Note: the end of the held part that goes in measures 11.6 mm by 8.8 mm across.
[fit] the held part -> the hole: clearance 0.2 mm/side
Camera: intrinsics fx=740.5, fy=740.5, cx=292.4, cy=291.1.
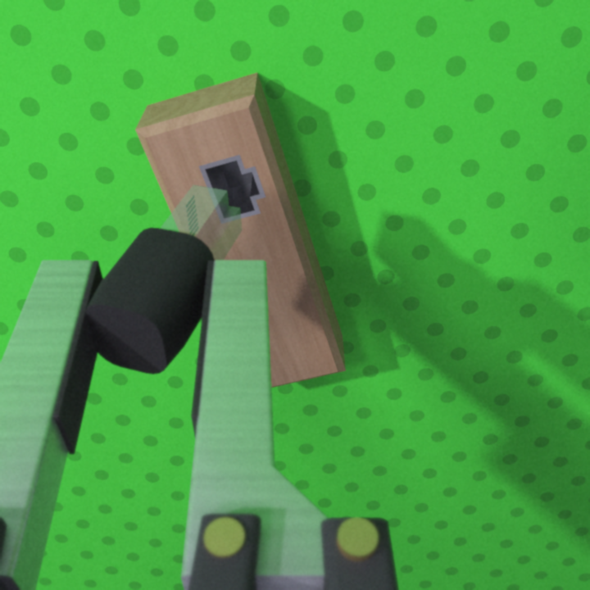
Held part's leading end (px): [213, 213]
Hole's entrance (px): [230, 190]
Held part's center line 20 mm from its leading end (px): [166, 282]
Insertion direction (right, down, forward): [0.00, -0.54, 0.84]
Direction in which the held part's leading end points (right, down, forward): [0.32, -0.64, 0.70]
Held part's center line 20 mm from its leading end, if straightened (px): [202, 269]

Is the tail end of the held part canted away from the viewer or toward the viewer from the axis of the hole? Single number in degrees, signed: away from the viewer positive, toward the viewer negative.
13

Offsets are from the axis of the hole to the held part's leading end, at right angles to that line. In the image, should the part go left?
No

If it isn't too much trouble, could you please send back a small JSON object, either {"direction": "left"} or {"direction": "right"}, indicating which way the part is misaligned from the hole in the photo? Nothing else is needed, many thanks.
{"direction": "left"}

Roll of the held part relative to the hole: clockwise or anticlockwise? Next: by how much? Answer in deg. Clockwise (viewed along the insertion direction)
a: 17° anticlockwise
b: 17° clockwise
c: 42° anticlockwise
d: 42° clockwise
b

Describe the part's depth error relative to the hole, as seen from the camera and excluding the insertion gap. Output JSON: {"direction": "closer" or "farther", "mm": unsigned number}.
{"direction": "closer", "mm": 4.3}

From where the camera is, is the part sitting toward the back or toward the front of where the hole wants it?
front

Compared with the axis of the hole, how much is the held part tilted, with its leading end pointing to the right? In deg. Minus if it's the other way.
16

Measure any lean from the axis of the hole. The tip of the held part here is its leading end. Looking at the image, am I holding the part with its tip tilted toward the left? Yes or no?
No
